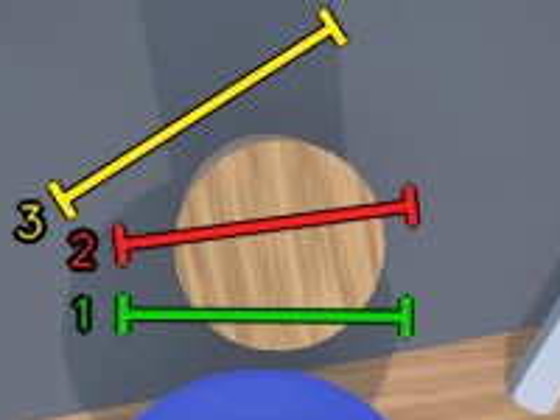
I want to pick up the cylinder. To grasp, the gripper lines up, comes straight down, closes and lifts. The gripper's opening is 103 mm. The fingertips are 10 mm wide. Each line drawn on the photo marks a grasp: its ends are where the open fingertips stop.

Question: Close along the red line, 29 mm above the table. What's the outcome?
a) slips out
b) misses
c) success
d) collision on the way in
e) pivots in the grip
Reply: c
